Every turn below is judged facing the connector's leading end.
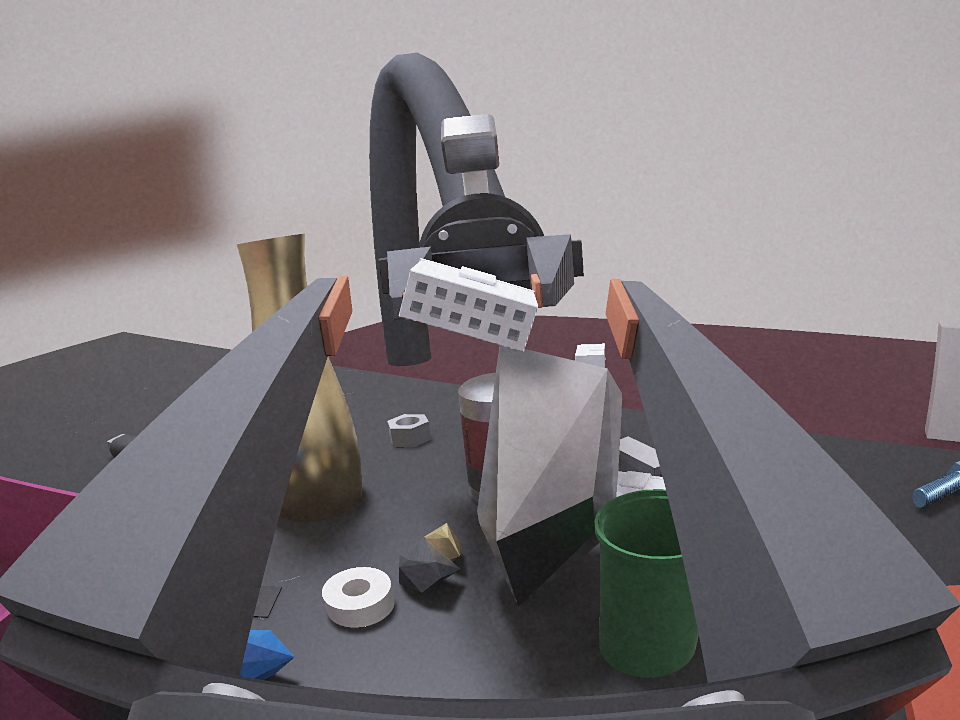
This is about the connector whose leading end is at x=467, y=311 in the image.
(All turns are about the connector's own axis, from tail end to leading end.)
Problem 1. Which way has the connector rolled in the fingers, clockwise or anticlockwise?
Clockwise
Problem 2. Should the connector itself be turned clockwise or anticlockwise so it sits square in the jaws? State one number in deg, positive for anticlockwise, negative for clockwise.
22
